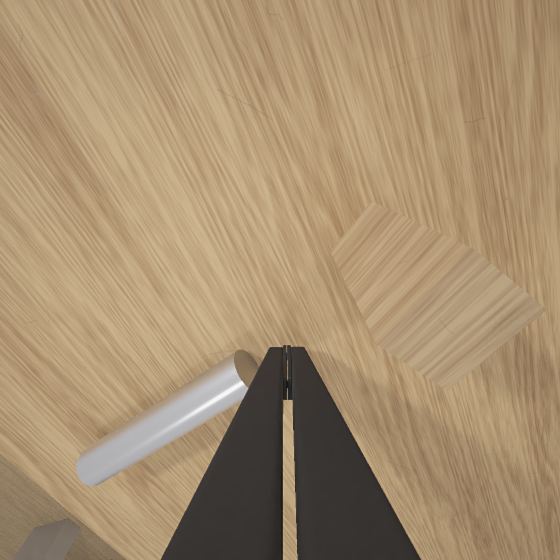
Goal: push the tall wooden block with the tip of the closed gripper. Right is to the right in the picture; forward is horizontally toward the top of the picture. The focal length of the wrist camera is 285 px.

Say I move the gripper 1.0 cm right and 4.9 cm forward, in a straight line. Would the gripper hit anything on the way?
Yes.

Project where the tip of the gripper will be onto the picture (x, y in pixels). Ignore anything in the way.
[313, 255]

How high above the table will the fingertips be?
0.8 cm

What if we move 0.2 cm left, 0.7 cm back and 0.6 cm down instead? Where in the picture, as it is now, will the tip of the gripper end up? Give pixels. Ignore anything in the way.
[282, 358]

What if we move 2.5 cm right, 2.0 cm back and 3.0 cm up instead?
[349, 443]
